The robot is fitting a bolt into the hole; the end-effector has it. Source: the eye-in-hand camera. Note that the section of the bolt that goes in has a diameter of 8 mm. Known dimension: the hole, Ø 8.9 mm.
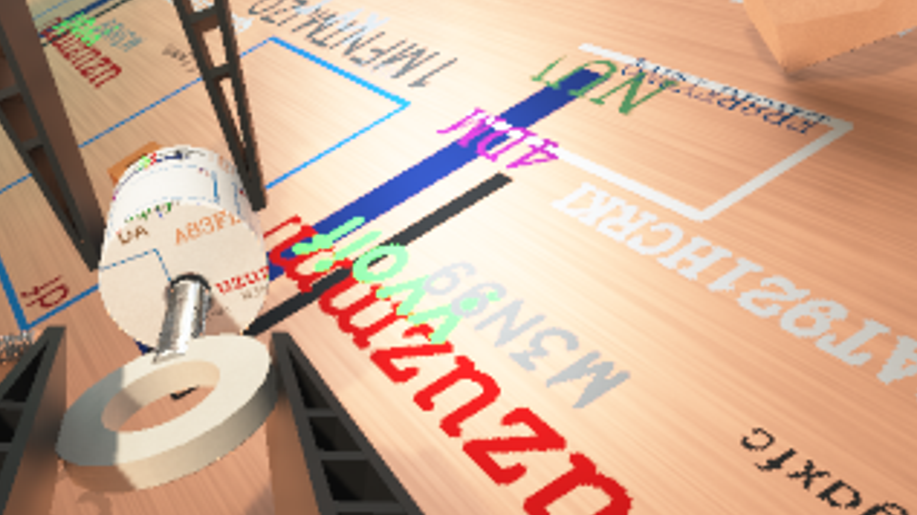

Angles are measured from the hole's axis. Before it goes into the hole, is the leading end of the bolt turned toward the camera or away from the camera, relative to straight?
away

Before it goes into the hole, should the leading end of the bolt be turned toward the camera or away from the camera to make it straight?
toward

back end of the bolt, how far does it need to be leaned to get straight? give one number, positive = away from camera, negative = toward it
+6°

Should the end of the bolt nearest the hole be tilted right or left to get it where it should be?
left

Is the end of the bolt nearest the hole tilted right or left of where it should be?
right
